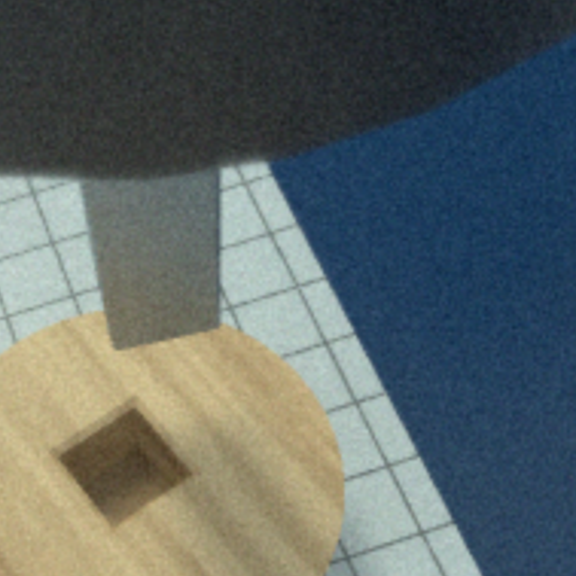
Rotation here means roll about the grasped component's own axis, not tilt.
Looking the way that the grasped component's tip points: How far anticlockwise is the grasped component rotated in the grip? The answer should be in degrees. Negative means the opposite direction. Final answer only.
9.5
